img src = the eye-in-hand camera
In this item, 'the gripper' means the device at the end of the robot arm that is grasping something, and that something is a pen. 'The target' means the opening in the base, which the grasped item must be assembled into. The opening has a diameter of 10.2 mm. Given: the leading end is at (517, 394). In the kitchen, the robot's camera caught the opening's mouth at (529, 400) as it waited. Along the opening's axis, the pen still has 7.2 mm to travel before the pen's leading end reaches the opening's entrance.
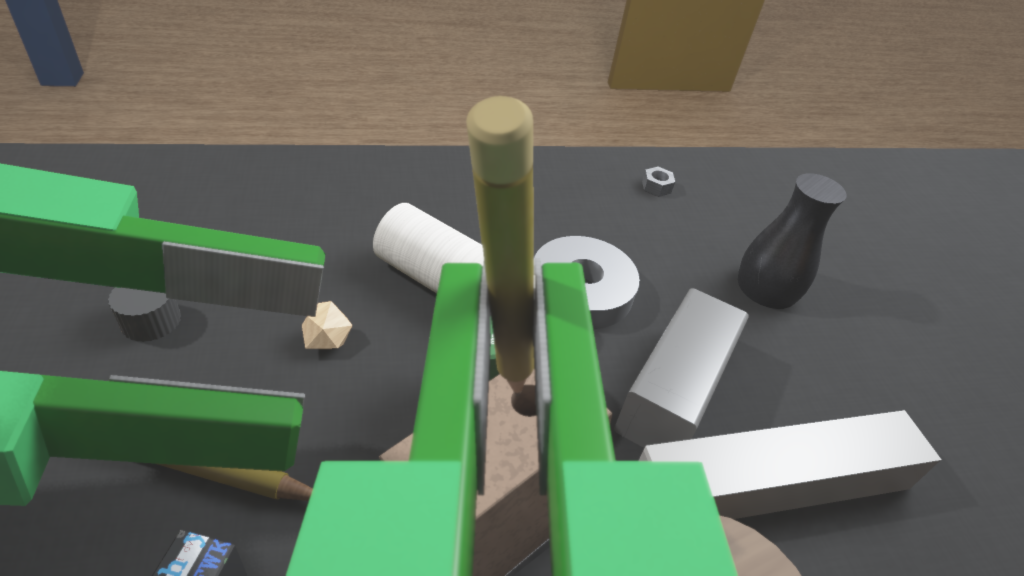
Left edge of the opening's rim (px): (510, 399)
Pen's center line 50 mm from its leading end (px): (511, 300)
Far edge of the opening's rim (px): (529, 384)
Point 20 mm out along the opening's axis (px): (531, 359)
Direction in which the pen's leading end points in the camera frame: [0.03, 0.52, 0.86]
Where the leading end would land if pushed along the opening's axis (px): (517, 408)
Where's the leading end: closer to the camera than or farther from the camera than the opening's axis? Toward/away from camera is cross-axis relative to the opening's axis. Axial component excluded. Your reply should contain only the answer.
Closer
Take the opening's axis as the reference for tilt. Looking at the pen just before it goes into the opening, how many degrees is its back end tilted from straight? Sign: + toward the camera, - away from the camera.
+9°
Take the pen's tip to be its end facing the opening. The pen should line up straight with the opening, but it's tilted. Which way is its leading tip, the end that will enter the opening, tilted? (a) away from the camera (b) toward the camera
a
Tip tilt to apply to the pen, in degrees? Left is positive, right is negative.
+2°
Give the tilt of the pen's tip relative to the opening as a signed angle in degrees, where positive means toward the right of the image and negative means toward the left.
+2°
